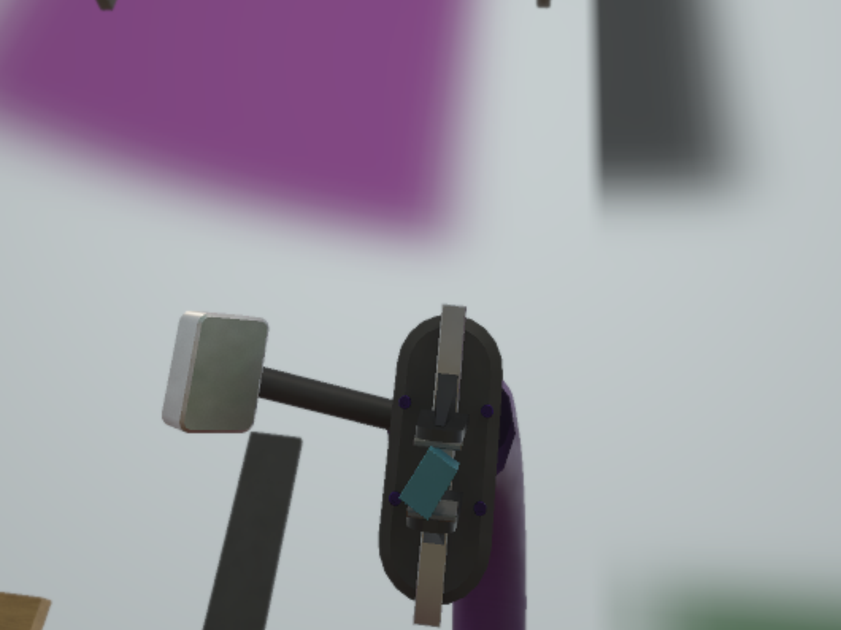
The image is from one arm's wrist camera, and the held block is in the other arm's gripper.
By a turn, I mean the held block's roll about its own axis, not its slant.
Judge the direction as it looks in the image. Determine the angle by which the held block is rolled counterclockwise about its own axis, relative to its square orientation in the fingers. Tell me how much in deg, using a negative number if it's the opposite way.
-28
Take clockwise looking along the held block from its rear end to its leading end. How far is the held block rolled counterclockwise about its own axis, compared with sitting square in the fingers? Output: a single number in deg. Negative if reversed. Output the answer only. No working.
28
